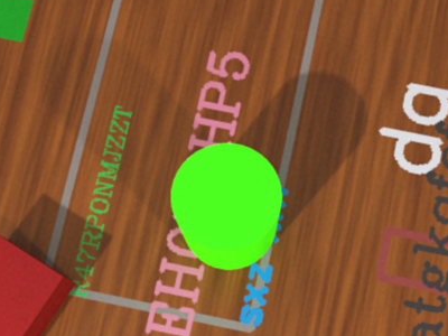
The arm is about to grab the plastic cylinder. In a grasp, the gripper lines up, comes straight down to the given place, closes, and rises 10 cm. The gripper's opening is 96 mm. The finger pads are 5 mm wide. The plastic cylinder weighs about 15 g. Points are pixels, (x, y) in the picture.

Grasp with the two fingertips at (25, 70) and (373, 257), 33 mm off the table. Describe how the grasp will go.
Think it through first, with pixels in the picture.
Way in: clear.
Between the pads: nothing. They close 5 mm short of it.
Answer: The fingers miss it, and close on air.
